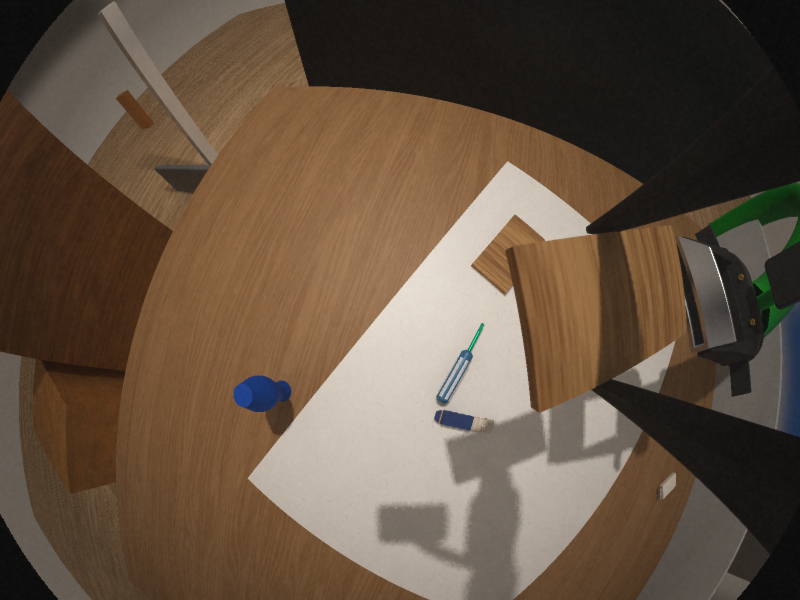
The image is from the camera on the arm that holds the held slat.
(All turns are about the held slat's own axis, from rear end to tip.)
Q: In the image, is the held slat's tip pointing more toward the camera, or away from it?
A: Away
